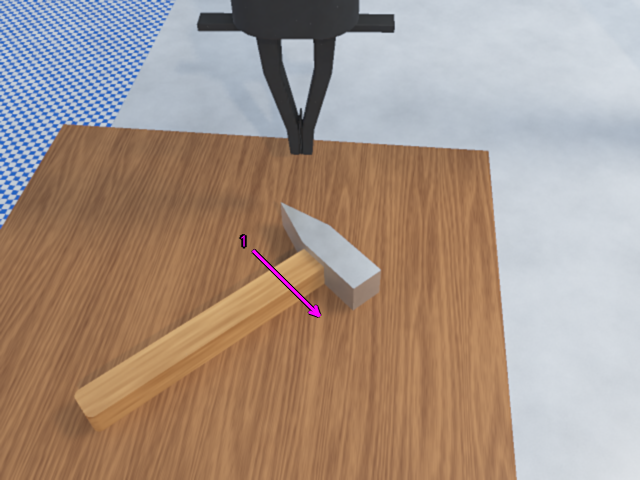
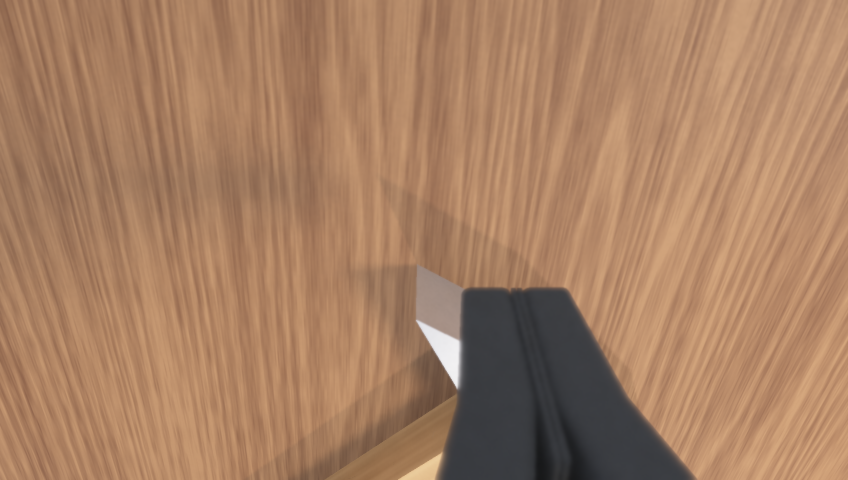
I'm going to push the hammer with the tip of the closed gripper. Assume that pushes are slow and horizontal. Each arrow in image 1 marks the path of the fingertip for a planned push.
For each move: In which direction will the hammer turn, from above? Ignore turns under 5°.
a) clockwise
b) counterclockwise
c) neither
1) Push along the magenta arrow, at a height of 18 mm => b
